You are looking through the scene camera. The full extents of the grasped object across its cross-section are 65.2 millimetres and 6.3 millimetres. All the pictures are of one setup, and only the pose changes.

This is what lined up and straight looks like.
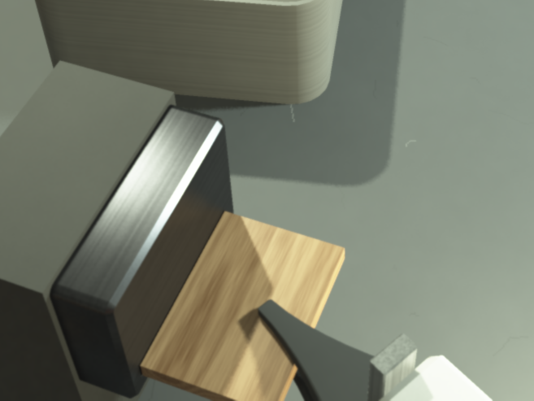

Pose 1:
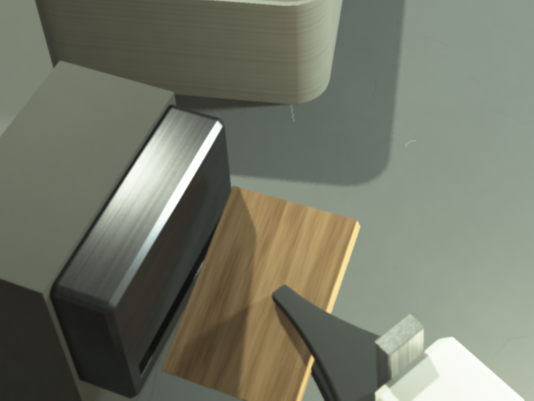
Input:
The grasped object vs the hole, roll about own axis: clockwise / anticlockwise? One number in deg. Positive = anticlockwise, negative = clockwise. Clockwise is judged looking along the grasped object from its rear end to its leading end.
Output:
21

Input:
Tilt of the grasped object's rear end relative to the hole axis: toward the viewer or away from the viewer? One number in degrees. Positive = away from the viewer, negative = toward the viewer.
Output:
-4

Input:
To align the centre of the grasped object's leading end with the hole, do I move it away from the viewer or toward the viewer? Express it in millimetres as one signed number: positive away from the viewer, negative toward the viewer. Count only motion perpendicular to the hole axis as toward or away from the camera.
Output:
3.4

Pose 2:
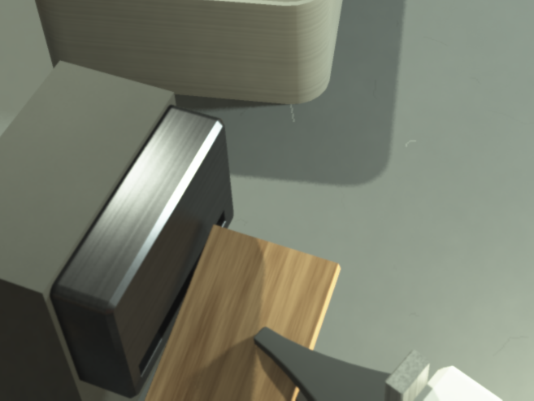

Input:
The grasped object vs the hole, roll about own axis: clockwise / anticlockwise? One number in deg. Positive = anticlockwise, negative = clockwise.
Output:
21

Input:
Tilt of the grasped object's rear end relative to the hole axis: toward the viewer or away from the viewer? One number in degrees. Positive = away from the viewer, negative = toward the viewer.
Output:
0

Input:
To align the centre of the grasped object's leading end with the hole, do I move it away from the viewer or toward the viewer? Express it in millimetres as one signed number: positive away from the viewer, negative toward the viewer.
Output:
2.1

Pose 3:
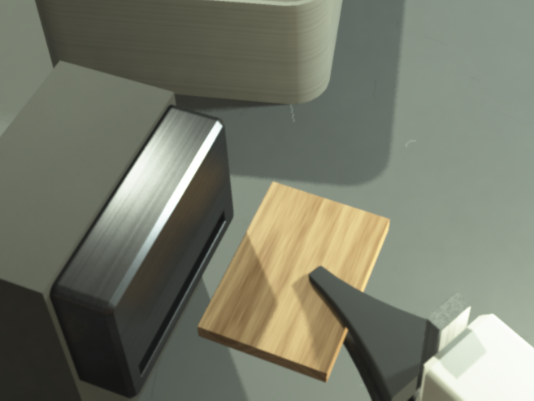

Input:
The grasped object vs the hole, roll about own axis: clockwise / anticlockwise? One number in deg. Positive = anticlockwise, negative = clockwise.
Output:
0

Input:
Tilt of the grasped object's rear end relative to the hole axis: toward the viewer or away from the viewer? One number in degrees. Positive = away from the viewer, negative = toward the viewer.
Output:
2

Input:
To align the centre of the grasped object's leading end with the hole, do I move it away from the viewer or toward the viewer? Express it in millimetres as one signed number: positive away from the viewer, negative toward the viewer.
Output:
-12.9

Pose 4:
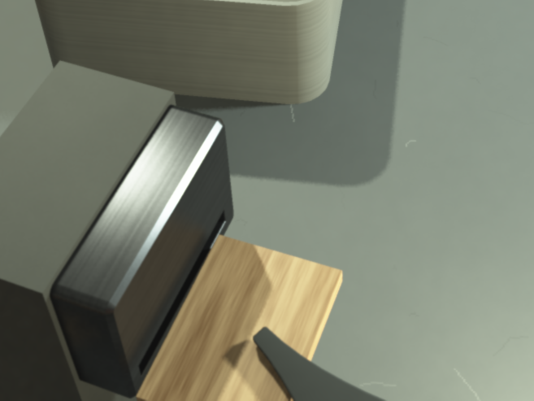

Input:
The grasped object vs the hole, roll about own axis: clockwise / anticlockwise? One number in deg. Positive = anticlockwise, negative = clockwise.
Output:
0

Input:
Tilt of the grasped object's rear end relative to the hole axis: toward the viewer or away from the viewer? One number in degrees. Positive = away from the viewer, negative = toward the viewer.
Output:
1

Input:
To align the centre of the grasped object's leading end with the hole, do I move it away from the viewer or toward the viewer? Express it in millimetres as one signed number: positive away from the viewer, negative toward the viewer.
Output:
5.2

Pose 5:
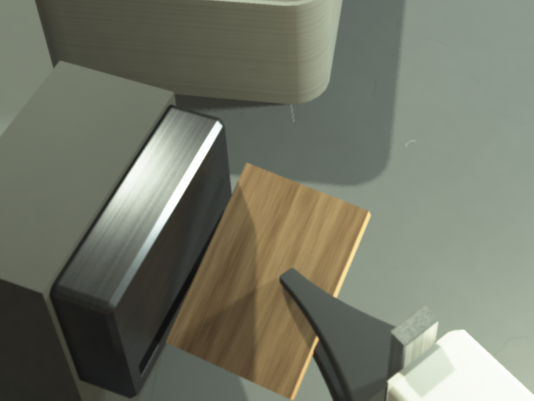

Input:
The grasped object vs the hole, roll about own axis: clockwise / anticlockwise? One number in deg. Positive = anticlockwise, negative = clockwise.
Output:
26

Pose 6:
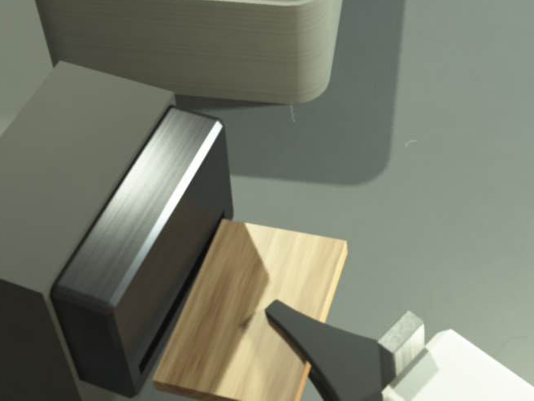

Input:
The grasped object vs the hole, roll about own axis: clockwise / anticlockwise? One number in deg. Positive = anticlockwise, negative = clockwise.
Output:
0

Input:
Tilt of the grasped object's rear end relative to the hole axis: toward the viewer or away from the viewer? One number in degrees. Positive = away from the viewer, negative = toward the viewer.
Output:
-2

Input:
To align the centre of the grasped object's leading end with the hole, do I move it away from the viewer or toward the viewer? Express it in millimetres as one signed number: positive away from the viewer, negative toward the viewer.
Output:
1.7

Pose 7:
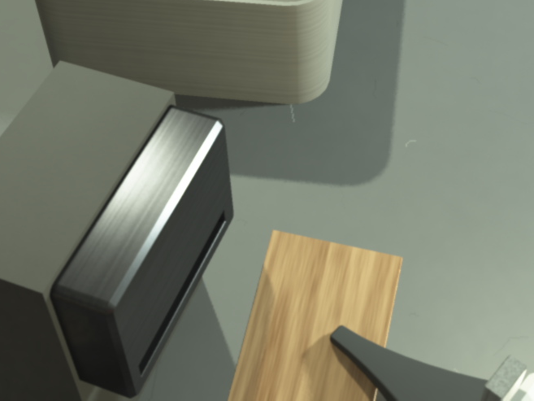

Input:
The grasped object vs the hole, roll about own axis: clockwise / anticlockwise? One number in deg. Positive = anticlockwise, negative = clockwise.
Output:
14

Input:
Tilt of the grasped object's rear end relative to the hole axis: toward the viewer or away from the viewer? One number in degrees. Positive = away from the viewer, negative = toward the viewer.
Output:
6

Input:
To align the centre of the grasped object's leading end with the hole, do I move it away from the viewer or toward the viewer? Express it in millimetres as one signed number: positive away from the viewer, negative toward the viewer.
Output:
-1.6
